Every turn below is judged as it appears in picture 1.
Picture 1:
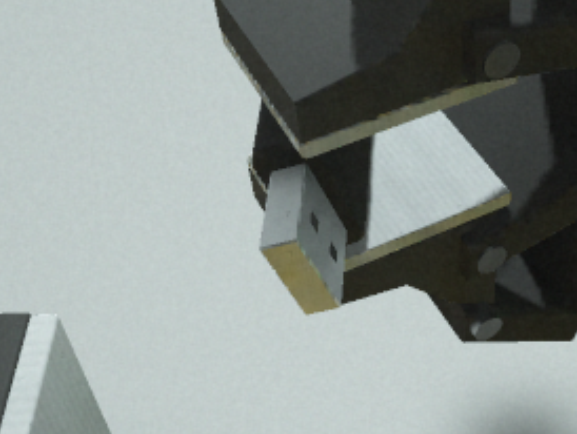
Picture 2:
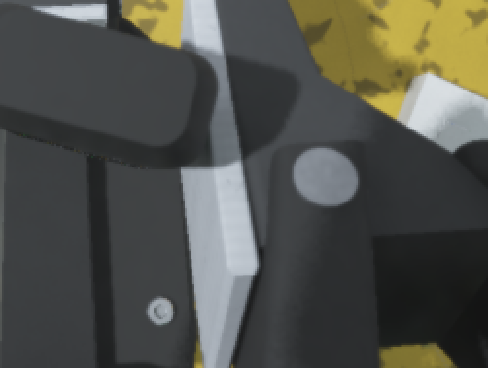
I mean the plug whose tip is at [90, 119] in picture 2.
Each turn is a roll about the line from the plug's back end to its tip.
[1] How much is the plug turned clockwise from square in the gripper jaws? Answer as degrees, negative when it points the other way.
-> -18.2
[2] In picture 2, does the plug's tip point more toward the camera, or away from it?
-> Away
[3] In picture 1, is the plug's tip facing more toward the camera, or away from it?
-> Toward
